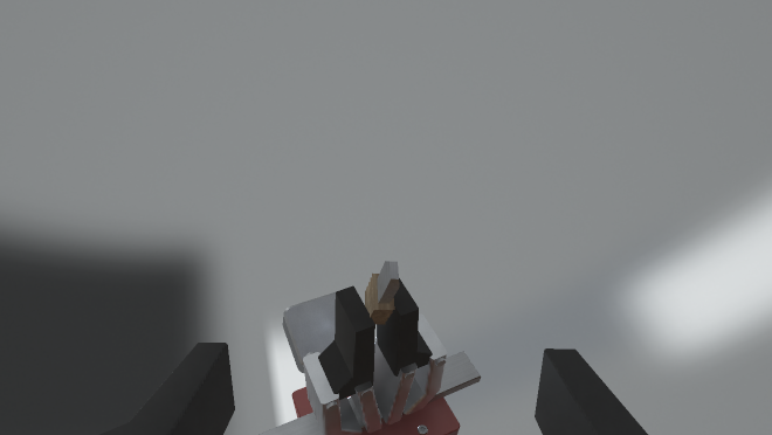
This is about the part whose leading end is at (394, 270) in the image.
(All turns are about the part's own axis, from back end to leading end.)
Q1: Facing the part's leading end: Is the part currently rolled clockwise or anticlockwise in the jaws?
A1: Clockwise
